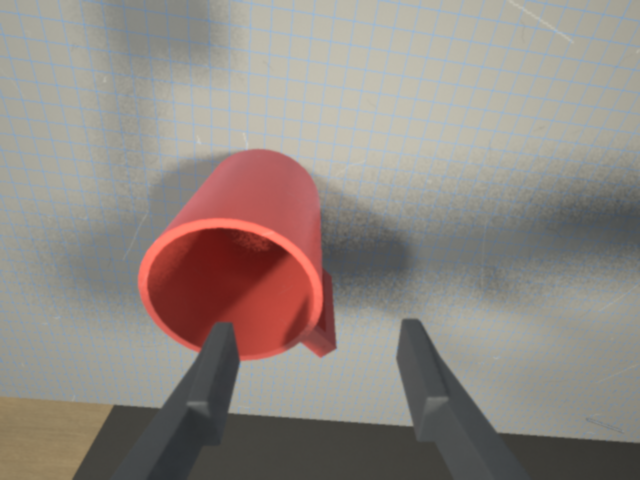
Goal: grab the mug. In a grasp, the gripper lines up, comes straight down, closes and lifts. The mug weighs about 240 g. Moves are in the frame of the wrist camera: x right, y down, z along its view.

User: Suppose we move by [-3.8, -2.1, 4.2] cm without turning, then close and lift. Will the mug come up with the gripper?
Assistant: No.

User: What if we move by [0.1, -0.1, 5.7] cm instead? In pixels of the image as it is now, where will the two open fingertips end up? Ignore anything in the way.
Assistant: [264, 308] and [375, 306]

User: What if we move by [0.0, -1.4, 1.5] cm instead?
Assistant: [245, 299] and [390, 296]

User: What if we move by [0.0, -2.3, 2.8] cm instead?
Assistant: [252, 274] and [383, 272]
